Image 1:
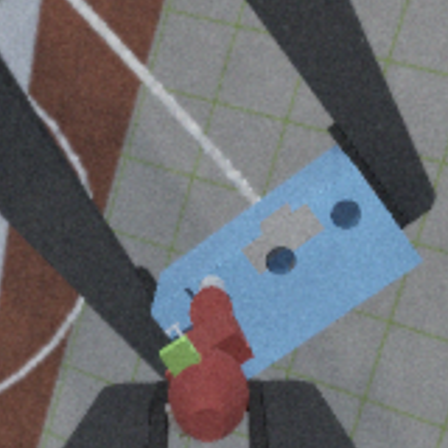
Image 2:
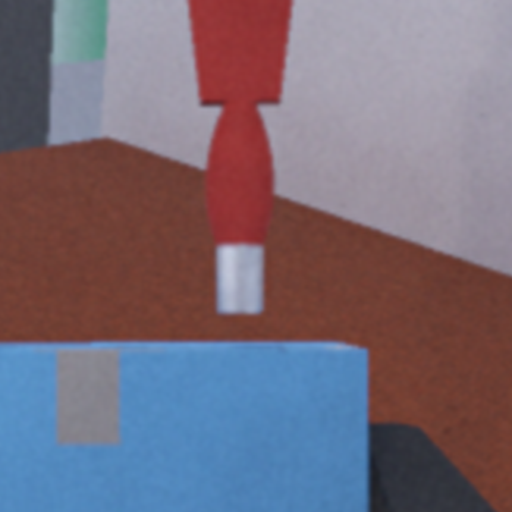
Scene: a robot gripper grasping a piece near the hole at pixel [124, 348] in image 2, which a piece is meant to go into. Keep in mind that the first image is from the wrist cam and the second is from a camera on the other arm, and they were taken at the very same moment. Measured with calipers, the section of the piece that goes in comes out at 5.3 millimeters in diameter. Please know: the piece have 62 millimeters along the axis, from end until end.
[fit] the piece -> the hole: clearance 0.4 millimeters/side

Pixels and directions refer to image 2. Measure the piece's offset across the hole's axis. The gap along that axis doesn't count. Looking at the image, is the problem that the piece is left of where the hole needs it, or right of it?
It's right of it.
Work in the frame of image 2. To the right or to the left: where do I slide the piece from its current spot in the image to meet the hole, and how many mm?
To the left, 13.7 mm
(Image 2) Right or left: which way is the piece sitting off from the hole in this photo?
right
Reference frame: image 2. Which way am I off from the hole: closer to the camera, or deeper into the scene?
Closer to the camera.
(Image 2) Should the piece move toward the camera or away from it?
away
